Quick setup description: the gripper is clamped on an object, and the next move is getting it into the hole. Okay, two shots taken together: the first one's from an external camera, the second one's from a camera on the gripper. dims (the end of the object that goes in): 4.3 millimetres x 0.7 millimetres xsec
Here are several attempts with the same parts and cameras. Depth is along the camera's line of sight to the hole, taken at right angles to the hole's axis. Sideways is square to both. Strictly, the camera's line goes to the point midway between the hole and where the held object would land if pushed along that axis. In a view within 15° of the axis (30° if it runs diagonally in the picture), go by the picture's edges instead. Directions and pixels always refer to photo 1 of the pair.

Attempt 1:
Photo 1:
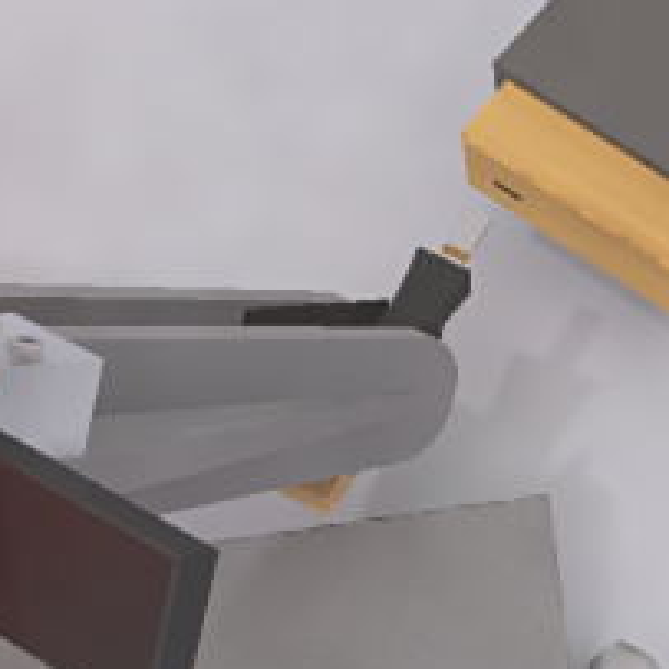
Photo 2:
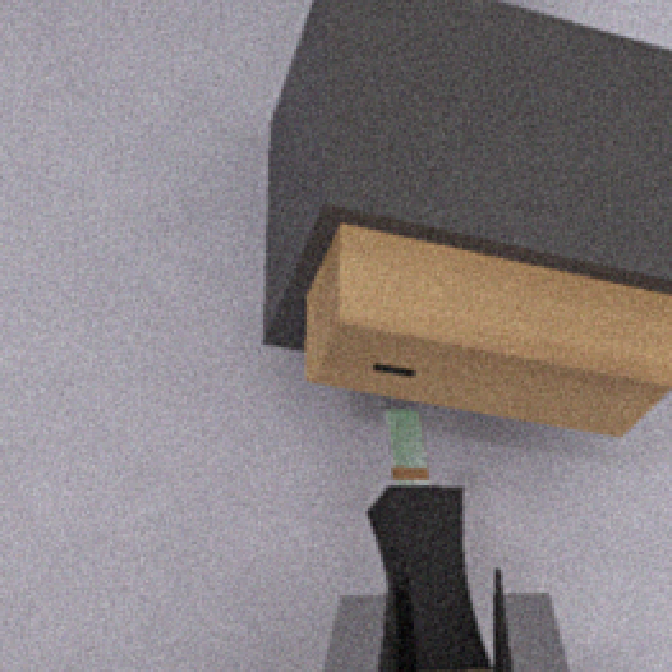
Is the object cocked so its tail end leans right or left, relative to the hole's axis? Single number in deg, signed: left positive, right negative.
-8

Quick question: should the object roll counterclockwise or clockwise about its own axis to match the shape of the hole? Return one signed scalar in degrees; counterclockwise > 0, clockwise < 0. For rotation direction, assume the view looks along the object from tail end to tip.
2

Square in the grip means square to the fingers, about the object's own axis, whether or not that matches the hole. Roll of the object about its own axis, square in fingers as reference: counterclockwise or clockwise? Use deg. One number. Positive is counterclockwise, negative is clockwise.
-23
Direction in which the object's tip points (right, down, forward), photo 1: [0.45, -0.70, 0.56]

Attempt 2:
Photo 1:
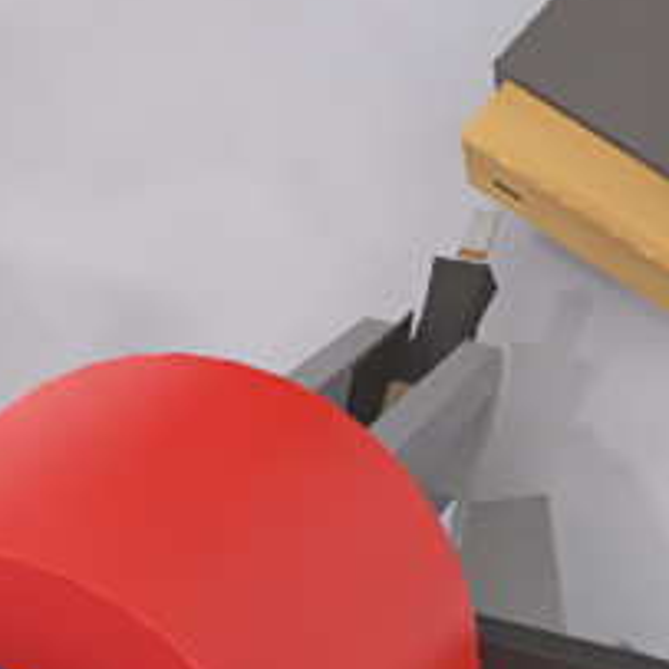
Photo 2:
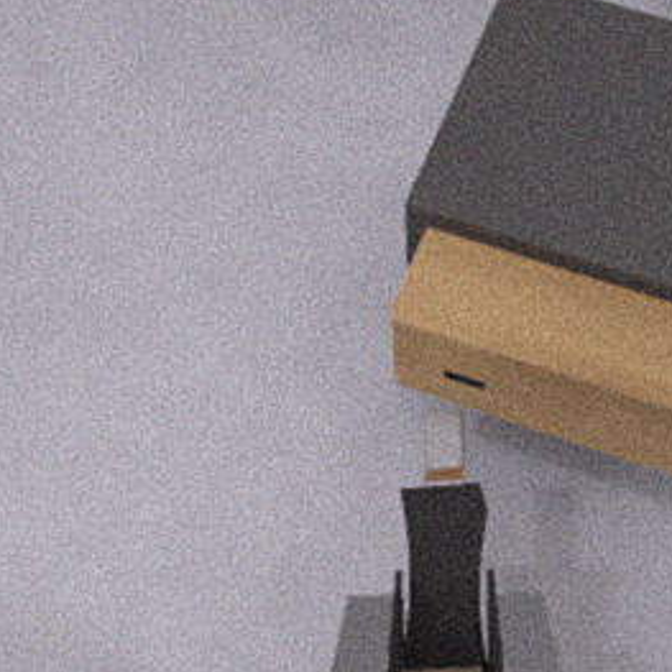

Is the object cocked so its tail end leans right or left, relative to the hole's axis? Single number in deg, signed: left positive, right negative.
-20
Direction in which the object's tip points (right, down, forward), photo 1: [0.25, -0.77, 0.59]

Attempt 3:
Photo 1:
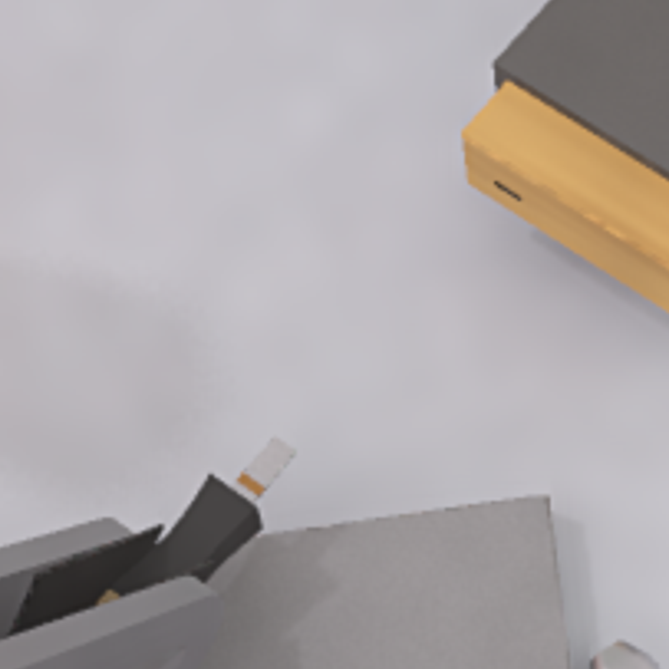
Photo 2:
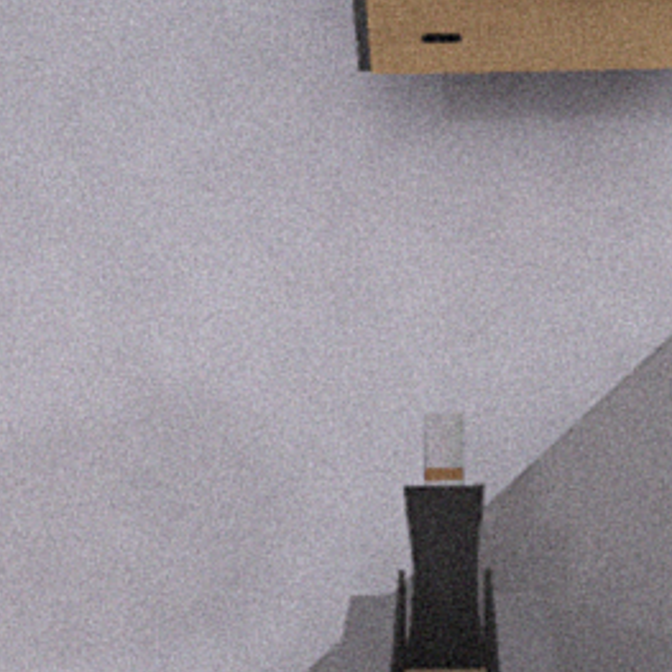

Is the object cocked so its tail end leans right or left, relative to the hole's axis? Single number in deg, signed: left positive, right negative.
0

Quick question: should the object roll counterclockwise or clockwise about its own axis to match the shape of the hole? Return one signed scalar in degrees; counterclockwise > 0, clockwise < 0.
0

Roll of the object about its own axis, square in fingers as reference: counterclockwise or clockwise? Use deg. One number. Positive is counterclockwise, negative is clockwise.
0

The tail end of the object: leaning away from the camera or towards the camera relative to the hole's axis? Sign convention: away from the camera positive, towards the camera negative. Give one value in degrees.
0
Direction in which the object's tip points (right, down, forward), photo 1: [0.58, -0.64, 0.51]

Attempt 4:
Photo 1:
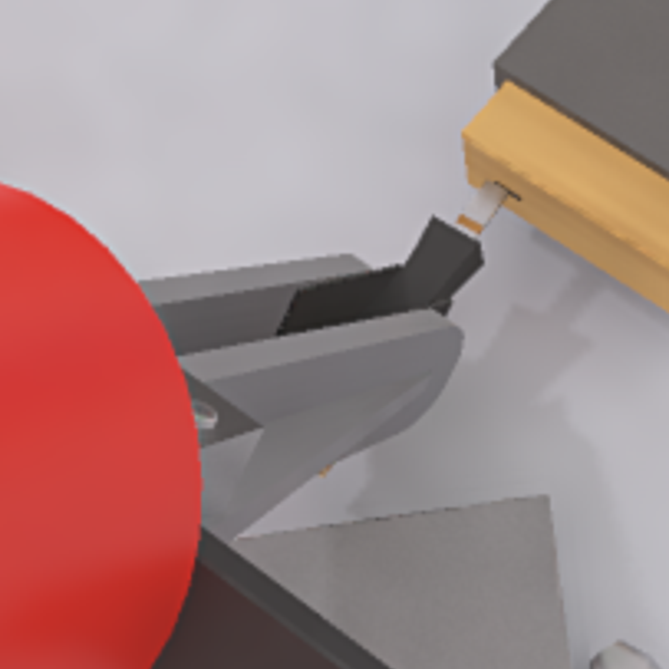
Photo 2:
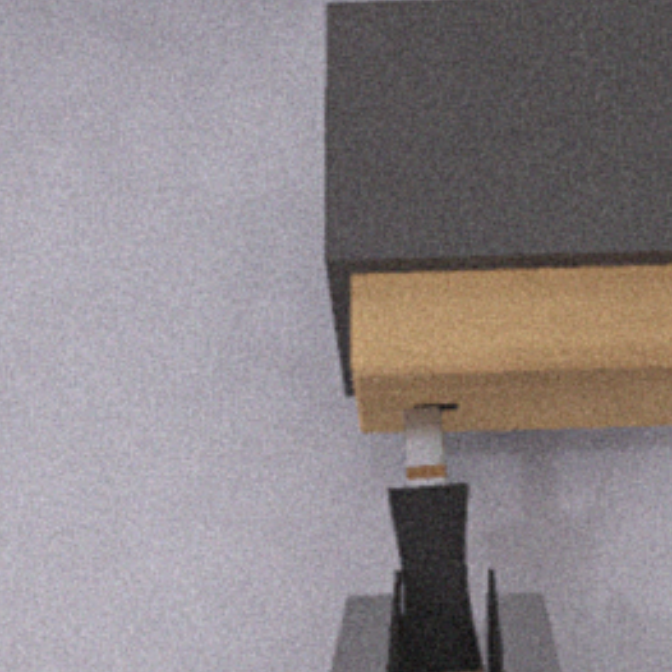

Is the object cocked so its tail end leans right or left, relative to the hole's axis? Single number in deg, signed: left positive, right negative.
-4

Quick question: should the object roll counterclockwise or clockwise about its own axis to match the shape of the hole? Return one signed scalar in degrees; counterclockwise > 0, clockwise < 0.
0

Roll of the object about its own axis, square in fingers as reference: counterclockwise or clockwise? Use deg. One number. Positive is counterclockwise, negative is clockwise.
0

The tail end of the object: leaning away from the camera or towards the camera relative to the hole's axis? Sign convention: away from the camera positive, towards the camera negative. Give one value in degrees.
2
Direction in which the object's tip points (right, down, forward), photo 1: [0.53, -0.69, 0.48]
